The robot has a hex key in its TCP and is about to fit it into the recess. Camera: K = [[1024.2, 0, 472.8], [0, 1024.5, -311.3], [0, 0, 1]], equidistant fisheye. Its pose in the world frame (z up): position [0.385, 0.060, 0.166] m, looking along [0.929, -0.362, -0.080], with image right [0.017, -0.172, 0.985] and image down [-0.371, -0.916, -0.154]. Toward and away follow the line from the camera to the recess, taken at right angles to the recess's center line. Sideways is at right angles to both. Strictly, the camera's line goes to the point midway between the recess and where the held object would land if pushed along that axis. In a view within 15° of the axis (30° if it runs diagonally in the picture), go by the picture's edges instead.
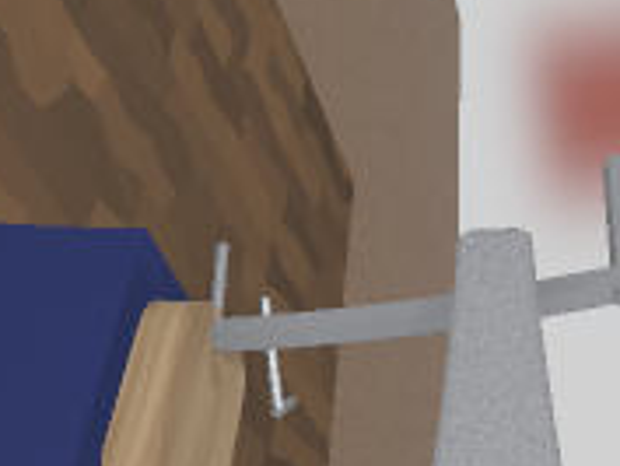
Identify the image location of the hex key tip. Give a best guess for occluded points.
(218, 335)
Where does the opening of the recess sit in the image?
(215, 368)
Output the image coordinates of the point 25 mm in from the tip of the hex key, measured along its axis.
(389, 321)
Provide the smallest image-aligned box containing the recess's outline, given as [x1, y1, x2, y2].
[207, 350, 223, 386]
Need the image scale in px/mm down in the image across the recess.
7.0
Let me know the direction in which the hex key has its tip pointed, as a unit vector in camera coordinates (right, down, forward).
[-0.95, 0.29, 0.15]
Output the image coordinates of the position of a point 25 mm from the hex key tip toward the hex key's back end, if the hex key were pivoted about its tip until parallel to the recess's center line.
(398, 333)
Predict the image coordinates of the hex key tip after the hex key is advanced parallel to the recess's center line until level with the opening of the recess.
(215, 335)
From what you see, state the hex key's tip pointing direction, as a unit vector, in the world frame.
[0.01, -0.15, -0.99]
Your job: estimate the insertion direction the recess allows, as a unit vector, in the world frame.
[0.00, 0.00, -1.00]
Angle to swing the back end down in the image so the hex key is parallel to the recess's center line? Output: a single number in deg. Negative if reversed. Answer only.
+4
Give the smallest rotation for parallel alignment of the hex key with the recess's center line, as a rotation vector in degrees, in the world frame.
[9, 1, 0]
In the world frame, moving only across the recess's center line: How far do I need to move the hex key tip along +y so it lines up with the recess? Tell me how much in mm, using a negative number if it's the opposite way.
-2
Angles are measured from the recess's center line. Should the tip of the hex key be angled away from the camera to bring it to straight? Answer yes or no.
no
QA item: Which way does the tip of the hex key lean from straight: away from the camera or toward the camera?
The tip leans 8° away from the camera.
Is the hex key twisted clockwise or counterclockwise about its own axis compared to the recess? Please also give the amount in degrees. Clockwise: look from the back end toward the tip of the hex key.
Unclear from this view: probably between 33° clockwise and 12° counterclockwise. A closer look or another angle would help.
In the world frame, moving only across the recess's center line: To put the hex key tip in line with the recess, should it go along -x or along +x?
-x
